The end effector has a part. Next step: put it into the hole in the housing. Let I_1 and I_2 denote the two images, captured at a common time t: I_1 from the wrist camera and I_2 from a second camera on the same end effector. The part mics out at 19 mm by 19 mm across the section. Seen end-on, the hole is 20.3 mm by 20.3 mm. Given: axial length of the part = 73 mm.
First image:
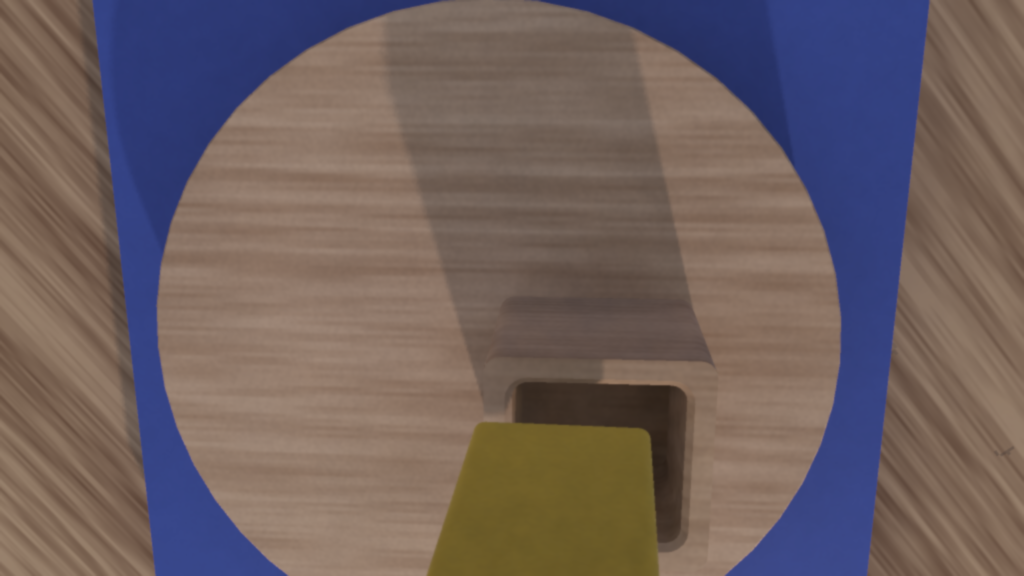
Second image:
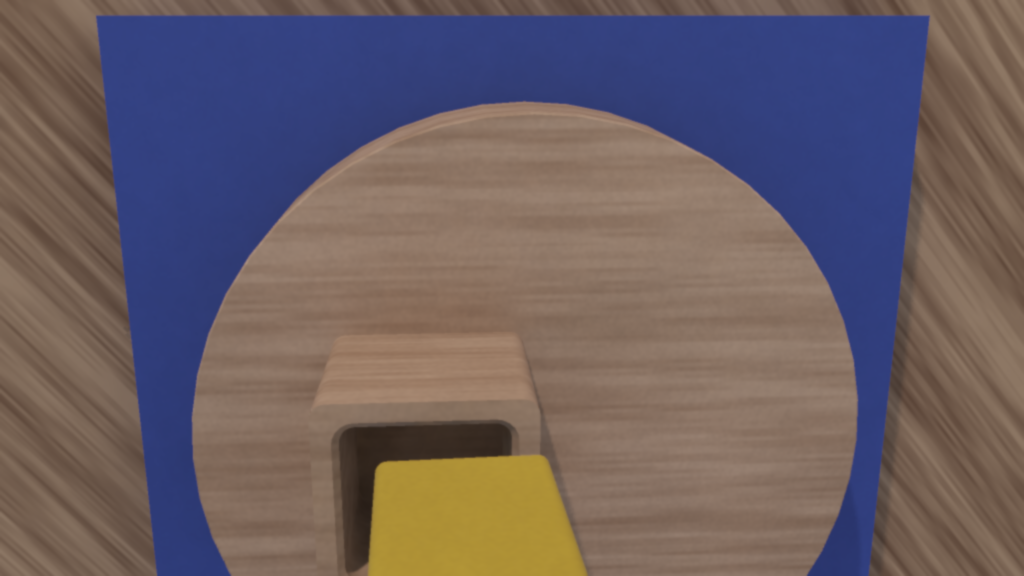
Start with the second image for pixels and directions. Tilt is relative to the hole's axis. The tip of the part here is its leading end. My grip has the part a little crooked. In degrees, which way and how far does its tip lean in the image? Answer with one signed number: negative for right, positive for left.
2°
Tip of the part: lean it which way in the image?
Right
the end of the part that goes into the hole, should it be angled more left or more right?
right
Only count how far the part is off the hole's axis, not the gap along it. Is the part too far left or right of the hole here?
right
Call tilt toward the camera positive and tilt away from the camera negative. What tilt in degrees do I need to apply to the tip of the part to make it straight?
+2°
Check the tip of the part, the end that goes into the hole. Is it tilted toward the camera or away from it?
Away from it
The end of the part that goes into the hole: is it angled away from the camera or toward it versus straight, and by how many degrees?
Away from the camera, 2°
